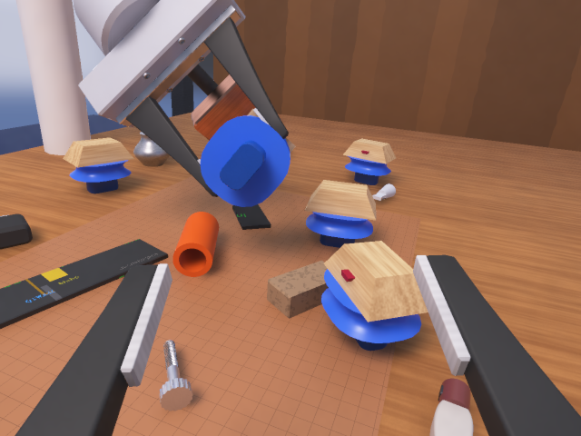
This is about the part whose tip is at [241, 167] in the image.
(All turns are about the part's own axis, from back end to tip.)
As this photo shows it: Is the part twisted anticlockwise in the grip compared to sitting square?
yes

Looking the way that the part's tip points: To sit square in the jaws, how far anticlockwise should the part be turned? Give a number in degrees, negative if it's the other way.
9
